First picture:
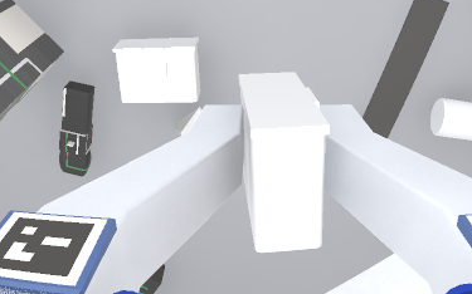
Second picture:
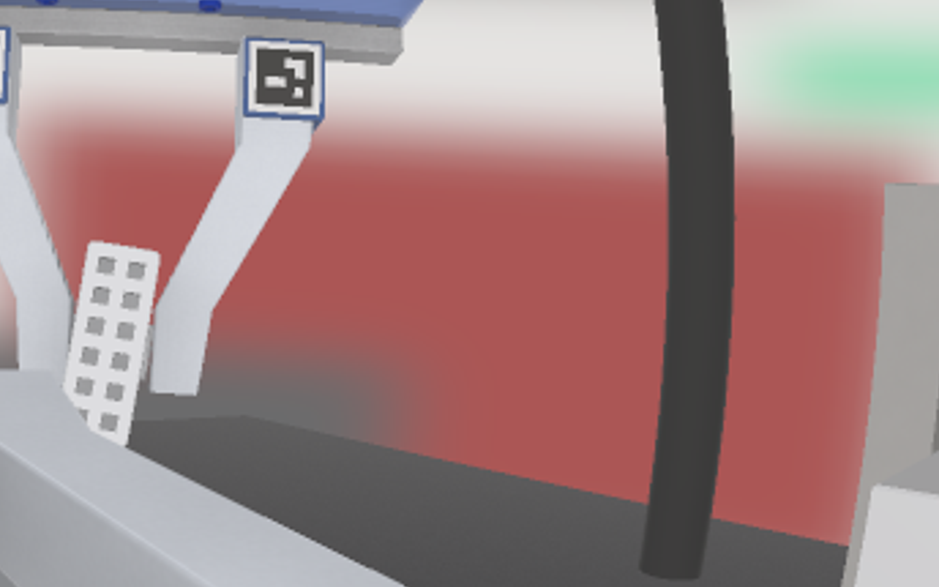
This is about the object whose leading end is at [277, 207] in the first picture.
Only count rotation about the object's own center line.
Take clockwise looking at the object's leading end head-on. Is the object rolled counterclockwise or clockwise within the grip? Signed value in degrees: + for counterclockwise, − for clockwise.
-6.1
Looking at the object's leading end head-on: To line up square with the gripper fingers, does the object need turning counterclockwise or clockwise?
Counterclockwise
